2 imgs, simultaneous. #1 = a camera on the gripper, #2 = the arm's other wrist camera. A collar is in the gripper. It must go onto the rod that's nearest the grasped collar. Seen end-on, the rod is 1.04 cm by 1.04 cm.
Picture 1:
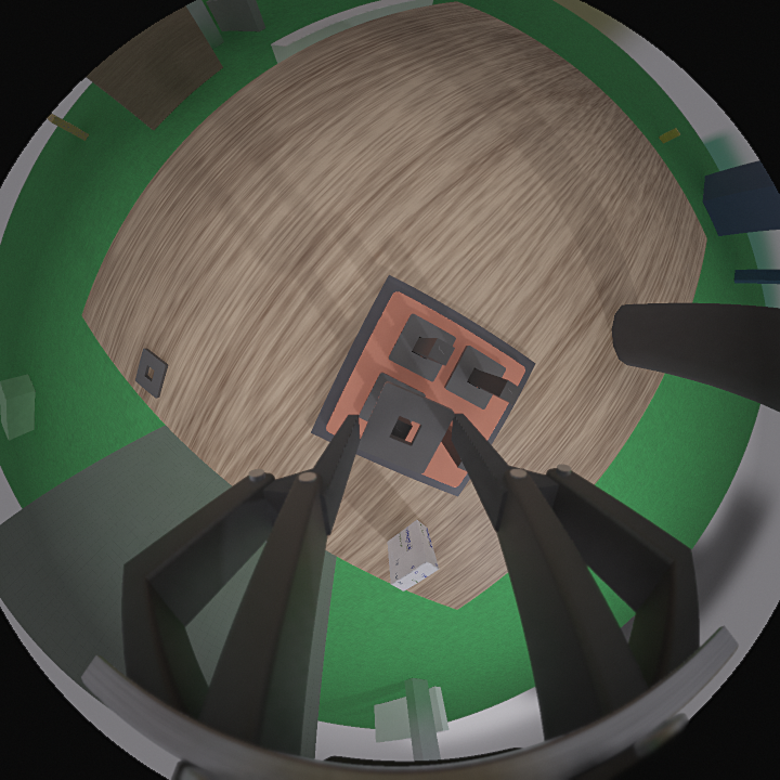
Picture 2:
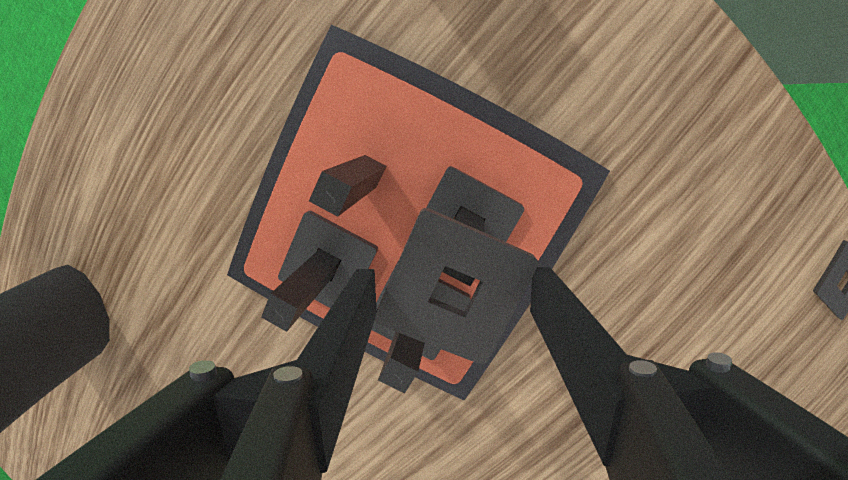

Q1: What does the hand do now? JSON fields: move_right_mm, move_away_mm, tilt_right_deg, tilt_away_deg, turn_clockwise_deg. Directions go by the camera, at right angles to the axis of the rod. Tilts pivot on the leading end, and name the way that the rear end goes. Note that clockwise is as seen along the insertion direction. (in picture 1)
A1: {"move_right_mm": -3.4, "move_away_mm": 3.3, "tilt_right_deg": 5, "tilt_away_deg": 0, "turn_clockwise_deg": 4}
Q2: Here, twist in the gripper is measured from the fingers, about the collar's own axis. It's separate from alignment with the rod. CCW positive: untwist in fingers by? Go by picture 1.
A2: +24°
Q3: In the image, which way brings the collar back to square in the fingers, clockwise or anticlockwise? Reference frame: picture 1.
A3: anticlockwise
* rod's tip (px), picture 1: (399, 430)
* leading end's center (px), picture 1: (405, 427)
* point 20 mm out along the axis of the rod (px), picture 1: (403, 445)
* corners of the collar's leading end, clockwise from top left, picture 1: (386, 379), (454, 409), (422, 470), (357, 444)
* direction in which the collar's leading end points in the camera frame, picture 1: [0.03, -0.24, 0.97]
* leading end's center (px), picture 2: (454, 286)
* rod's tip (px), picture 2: (463, 264)
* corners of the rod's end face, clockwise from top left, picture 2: (456, 242), (487, 258), (470, 286), (440, 271)
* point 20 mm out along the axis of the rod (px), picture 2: (461, 288)
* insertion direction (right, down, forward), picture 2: [0.11, -0.26, 0.96]
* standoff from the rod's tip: 8 mm
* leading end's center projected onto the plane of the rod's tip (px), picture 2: (455, 277)
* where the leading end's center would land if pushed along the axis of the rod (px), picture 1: (403, 423)
